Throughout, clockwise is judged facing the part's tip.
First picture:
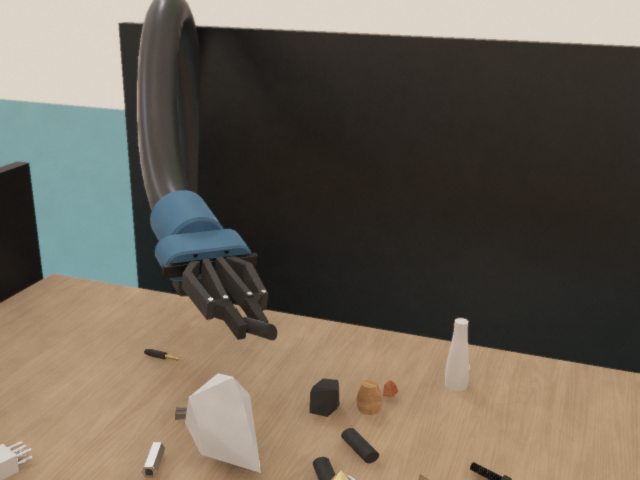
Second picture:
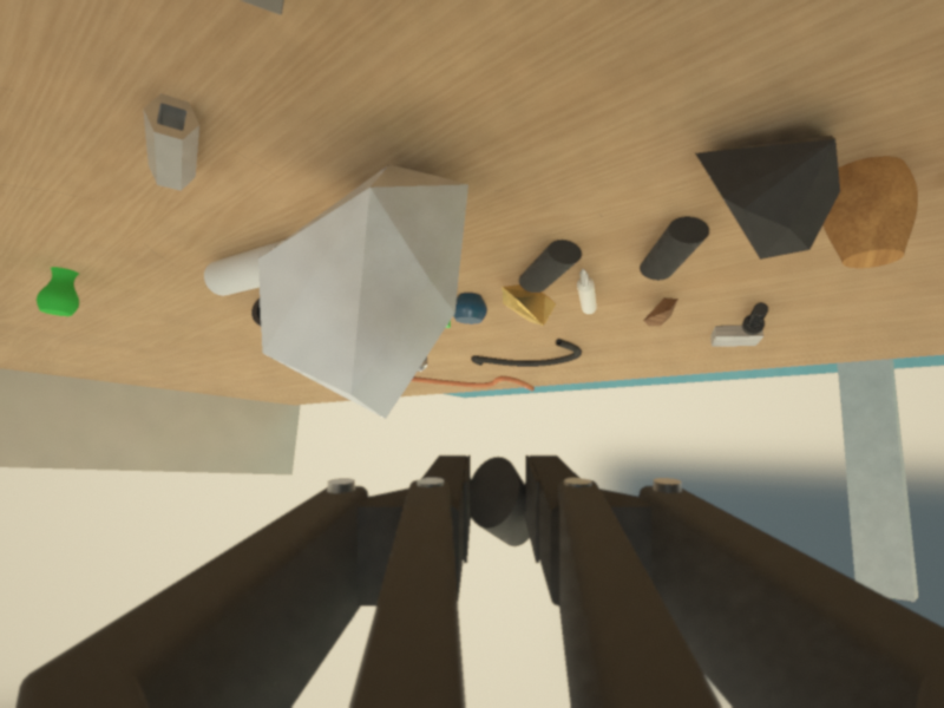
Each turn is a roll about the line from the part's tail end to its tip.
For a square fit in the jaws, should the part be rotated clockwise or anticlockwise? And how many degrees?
clockwise, 17°
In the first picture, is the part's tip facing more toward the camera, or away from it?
toward
